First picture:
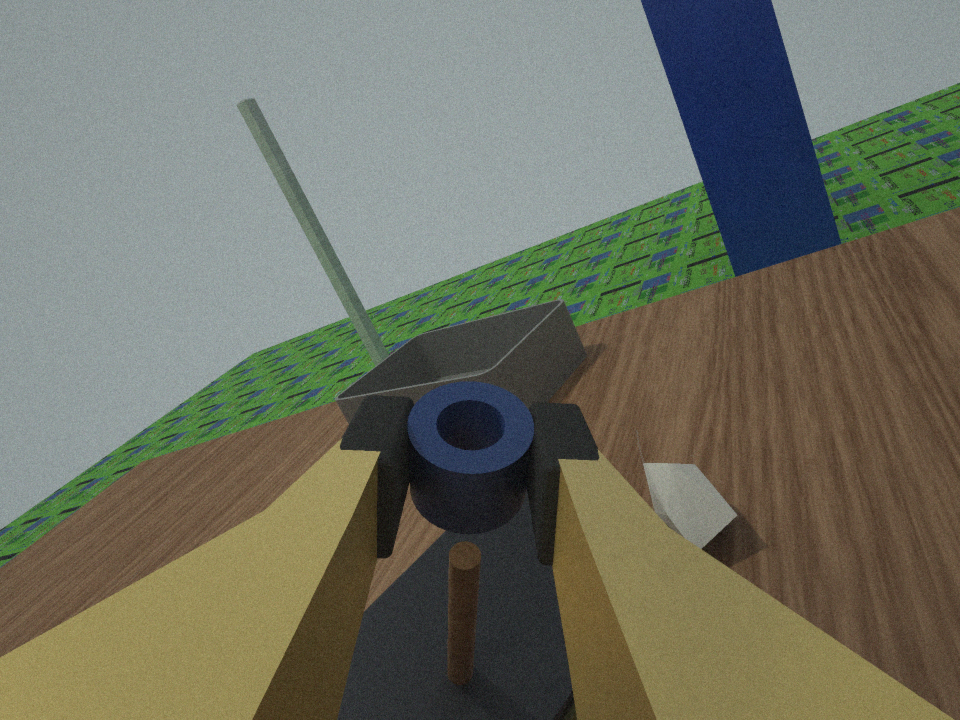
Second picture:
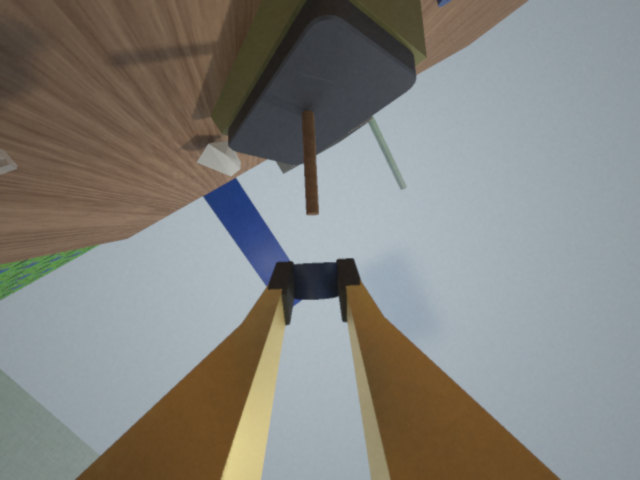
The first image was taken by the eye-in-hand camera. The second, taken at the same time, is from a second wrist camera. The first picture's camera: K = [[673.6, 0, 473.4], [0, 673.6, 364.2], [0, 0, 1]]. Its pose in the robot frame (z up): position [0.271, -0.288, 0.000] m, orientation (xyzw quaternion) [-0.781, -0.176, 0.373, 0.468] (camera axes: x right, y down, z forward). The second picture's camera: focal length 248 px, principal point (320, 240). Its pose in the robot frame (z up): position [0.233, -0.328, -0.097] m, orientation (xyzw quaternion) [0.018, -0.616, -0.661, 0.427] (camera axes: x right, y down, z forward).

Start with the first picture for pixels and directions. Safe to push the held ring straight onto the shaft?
Yes. It's lined up and straight, so guide it straight on.
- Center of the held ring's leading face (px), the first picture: (467, 486)
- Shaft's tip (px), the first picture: (465, 555)
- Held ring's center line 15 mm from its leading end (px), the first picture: (470, 433)
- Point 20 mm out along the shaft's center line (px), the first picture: (467, 499)
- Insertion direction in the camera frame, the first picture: [-0.03, 0.75, 0.66]
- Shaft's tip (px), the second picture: (312, 214)
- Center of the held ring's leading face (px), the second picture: (314, 263)
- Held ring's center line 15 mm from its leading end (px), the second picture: (316, 292)
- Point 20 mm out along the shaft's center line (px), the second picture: (314, 251)
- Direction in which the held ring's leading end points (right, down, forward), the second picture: [-0.05, -0.99, 0.12]
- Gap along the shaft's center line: 26.5 mm
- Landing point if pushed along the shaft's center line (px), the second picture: (312, 213)
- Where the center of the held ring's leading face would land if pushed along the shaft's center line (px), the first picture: (464, 561)
